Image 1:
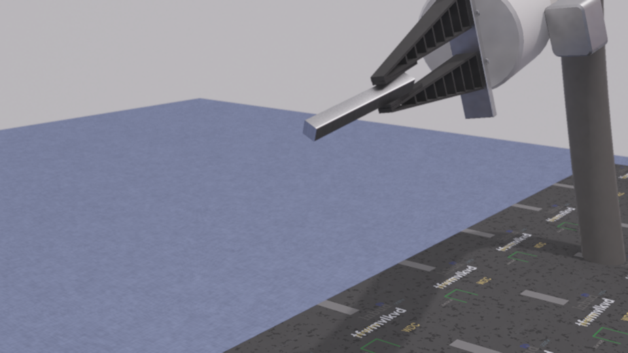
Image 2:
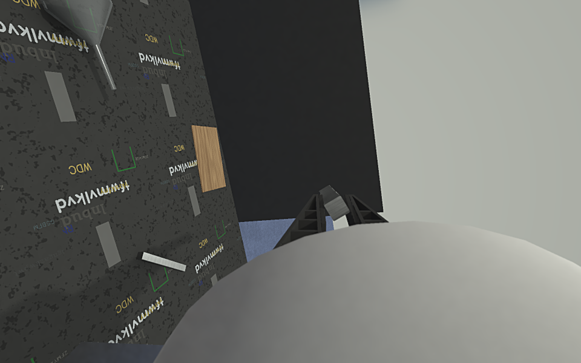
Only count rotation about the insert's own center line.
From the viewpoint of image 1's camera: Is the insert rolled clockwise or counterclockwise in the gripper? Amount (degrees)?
Clockwise, 31°

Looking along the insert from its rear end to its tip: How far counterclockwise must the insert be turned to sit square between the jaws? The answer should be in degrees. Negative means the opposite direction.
-31

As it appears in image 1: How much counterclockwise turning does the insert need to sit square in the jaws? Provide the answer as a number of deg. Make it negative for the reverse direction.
31

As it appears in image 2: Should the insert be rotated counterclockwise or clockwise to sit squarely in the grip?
Clockwise

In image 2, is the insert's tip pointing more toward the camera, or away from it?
Away
